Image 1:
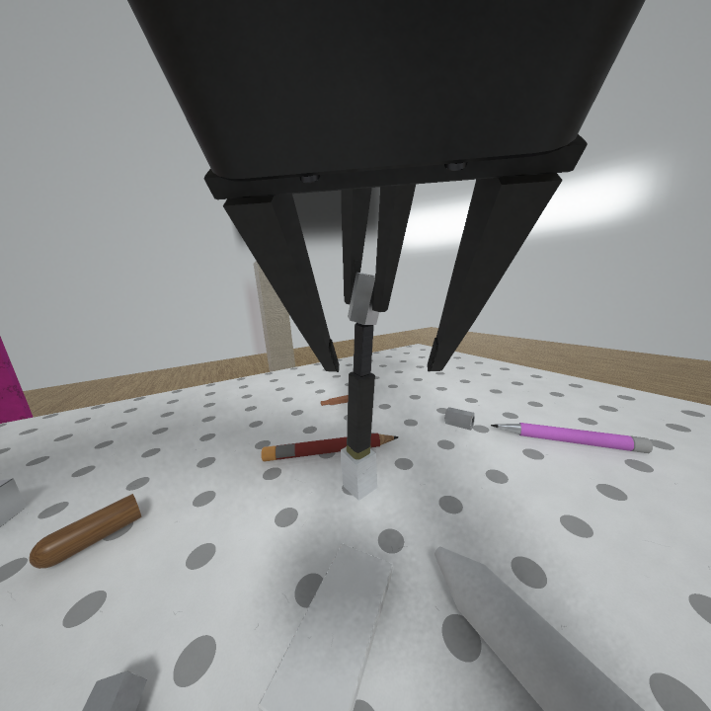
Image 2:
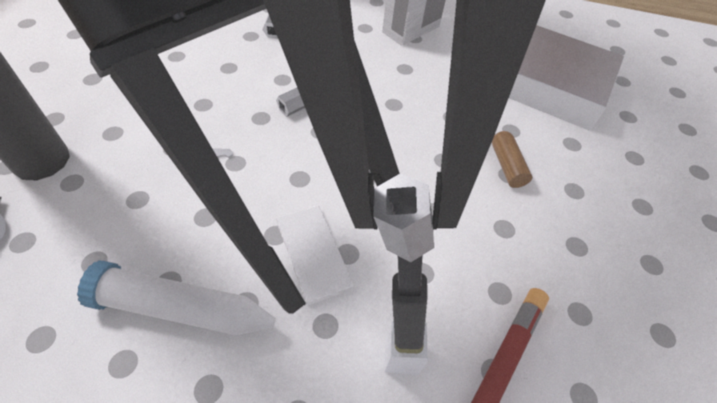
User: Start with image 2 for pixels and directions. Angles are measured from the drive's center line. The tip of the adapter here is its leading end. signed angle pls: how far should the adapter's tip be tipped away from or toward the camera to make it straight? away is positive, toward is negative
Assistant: -8°

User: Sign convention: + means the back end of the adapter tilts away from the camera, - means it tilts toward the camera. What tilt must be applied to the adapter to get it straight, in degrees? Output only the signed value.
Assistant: +8

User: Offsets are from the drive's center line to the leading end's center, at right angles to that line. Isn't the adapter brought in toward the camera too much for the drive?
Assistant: No

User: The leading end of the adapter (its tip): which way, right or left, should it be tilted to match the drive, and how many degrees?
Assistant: Left, 6°
